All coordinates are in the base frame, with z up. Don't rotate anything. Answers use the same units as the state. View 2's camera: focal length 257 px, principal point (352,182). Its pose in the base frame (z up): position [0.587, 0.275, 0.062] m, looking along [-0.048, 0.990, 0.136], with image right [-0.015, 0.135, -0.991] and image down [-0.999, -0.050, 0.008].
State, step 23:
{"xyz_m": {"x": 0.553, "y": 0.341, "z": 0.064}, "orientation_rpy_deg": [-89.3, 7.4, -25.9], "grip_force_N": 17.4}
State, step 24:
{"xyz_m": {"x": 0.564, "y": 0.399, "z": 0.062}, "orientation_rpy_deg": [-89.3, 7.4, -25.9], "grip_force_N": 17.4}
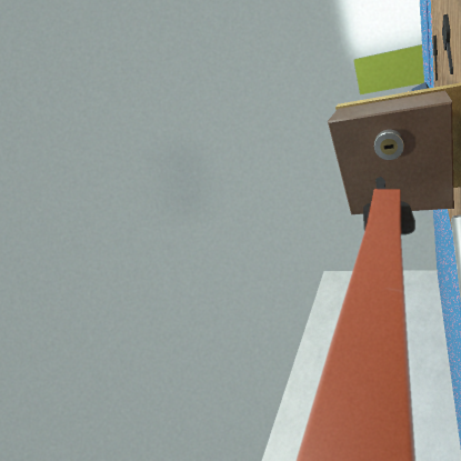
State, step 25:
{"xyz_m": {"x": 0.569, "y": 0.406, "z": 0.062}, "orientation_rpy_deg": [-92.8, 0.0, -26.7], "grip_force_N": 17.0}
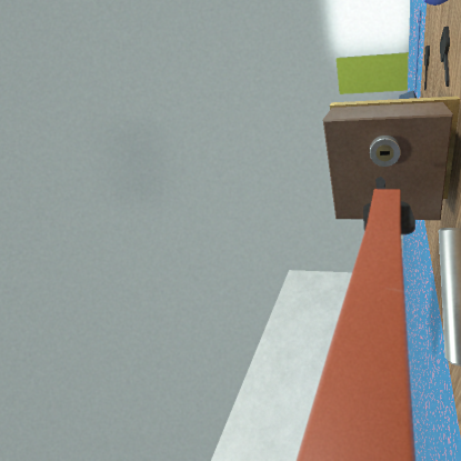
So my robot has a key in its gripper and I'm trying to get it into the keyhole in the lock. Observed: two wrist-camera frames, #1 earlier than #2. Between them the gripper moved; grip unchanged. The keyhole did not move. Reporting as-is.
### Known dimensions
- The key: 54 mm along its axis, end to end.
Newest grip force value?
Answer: 17.0 N

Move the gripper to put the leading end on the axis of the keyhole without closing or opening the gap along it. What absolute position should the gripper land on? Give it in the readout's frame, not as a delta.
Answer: {"x": 0.576, "y": 0.402, "z": 0.059}

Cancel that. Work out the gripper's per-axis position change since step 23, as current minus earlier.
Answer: {"x": 0.016, "y": 0.065, "z": -0.002}
